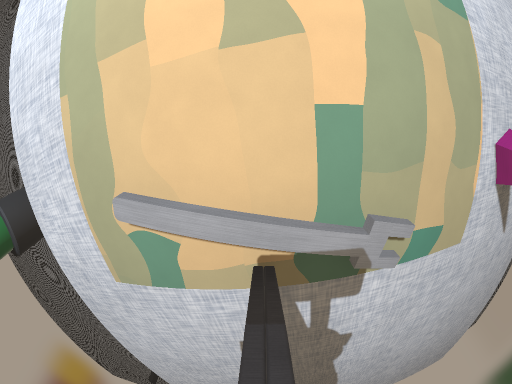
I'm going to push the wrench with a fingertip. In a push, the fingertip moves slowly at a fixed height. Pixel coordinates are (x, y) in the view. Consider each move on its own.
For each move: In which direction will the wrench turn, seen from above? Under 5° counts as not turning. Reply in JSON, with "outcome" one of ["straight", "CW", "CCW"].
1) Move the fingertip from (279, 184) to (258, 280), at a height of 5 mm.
{"outcome": "CCW"}
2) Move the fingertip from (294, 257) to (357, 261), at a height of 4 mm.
{"outcome": "straight"}
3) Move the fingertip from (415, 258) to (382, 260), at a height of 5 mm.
{"outcome": "straight"}
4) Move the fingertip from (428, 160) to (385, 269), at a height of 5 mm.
{"outcome": "CW"}
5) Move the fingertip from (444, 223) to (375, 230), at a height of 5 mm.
{"outcome": "straight"}
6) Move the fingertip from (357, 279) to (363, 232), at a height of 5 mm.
{"outcome": "CCW"}
